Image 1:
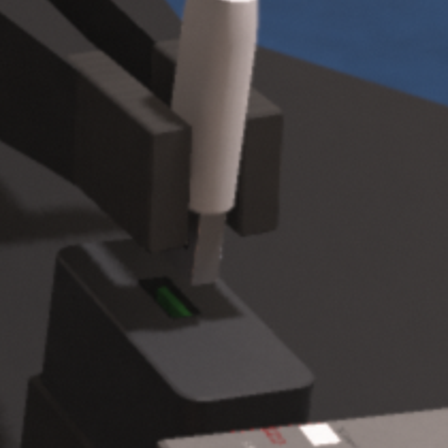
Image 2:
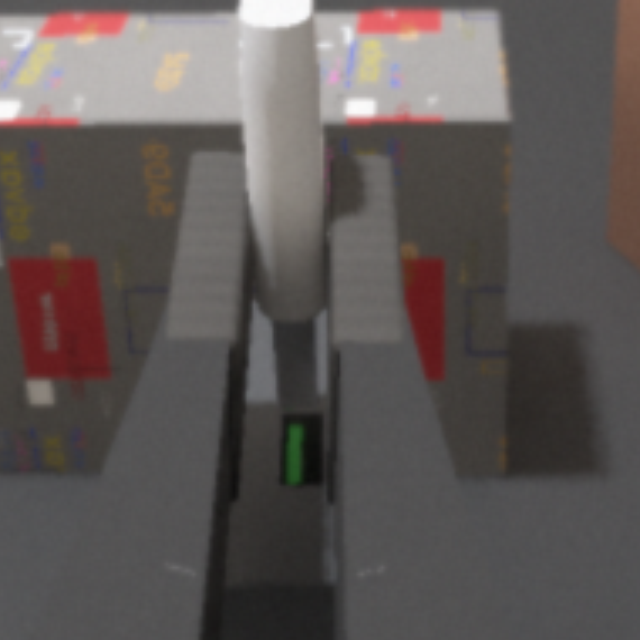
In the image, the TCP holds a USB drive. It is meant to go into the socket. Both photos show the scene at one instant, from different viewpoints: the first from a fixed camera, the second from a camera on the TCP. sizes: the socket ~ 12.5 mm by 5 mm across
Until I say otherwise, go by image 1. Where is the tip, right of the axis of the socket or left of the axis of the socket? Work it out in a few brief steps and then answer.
Tip at (187, 267), socket at (170, 297)
Gap along the axis ≈ 6.9 mm
Pushed straight in, it lands at (181, 309)
Its miss has a component of 13.0 px right
Scale that way ≈ 6.58 px/mm
Offset = 13.0 / 6.58 = 2.0 mm
So: Right
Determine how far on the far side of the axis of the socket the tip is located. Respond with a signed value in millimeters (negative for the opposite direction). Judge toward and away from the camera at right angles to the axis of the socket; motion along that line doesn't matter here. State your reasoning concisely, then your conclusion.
Image 1: tip at (187, 267), socket at (170, 297)
Image 2: tip at (298, 376), socket at (301, 447)
Let g be the gap along the axis, d the offset away from image 1's camera, and s the offset to the right in image 1
s ≈ 2.0 mm
In image 1 it looks 4.7 mm out along the axis: 0.9 g + 0.44 d = 4.7
In image 2 it looks 7.9 mm out along the axis: 0.77 g - 0.54 d + 0.33 s = 7.9
Solving: g = 6.9 mm, d = -3.5 mm
So: -3.5
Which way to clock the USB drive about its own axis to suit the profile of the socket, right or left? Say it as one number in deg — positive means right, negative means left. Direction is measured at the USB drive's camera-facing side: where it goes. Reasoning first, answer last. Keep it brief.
Across its tip, its midline runs from (173, 269) to (200, 266)
Matched to the socket, that would run from (173, 269) to (200, 266)
So it's rolled about 0°
So: 0
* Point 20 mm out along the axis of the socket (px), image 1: (185, 177)
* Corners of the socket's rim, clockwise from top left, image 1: (138, 281), (167, 277), (202, 314), (172, 317)
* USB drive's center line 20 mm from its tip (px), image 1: (203, 146)
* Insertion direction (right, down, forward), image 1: [-0.15, 0.96, 0.25]
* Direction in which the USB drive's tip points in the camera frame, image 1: [-0.15, 0.96, 0.25]
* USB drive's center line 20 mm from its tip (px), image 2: (289, 224)
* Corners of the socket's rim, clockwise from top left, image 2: (281, 413), (324, 412), (323, 484), (278, 486)
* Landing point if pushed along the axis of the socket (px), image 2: (301, 425)
